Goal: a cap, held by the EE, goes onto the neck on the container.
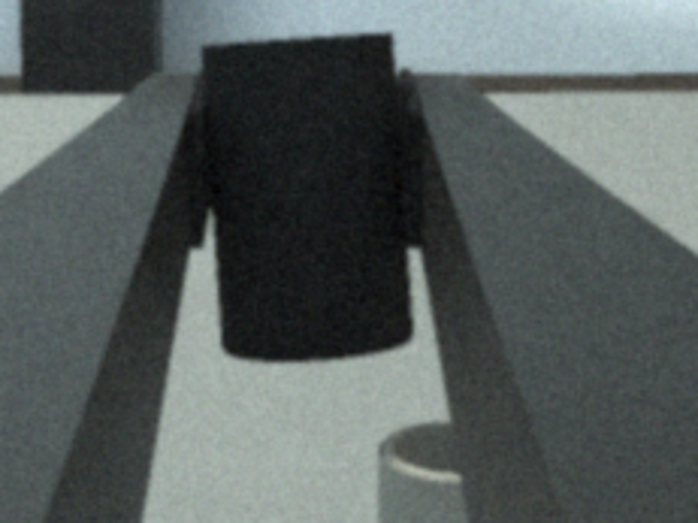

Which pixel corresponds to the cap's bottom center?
[318, 344]
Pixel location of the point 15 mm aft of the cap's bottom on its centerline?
[305, 155]
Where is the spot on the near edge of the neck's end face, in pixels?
[457, 479]
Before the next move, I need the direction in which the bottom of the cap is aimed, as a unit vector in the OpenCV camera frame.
[0.07, 1.00, -0.01]
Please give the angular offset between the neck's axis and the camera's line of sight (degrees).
68
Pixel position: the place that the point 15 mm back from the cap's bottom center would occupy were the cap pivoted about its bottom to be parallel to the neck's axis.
[319, 158]
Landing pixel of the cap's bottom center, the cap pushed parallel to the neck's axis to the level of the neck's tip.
[317, 374]
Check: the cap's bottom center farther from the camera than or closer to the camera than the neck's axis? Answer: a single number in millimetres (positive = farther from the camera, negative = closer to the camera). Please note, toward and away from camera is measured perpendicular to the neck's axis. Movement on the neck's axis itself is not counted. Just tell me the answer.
15
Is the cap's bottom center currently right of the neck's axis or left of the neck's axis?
left
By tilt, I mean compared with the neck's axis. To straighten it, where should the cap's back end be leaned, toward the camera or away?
It should be leaned toward the camera.
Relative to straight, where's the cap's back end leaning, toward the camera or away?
It's leaning away from the camera.
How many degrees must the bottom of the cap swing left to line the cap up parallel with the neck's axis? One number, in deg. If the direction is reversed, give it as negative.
5
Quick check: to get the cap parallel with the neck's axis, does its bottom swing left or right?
left
